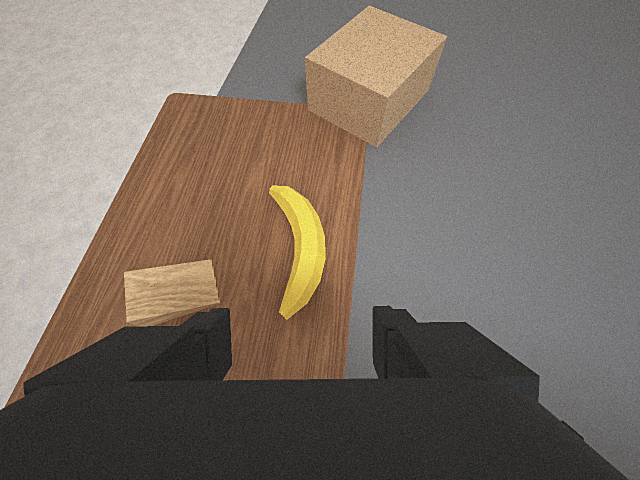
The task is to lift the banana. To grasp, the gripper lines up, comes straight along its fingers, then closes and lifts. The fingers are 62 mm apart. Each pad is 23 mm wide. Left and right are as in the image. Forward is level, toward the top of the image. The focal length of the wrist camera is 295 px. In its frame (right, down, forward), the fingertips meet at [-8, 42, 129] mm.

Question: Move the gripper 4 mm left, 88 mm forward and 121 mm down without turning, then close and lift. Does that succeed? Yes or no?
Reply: Yes
